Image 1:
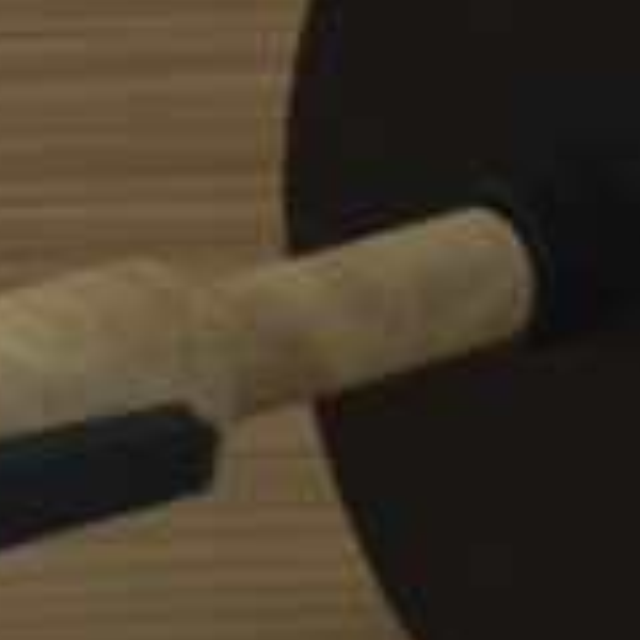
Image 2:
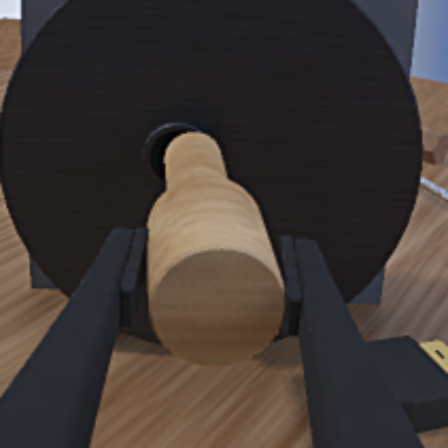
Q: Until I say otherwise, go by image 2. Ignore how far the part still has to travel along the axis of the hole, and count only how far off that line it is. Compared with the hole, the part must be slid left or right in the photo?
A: Left

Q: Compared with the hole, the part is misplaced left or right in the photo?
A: Right

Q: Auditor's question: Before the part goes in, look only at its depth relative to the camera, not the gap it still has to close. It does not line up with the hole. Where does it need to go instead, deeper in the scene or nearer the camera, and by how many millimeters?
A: Deeper in the scene, 1.6 mm

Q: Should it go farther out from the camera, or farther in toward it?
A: Farther out from the camera, 1.6 mm.

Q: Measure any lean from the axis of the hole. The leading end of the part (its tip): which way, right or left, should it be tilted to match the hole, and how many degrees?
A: Right, 6°
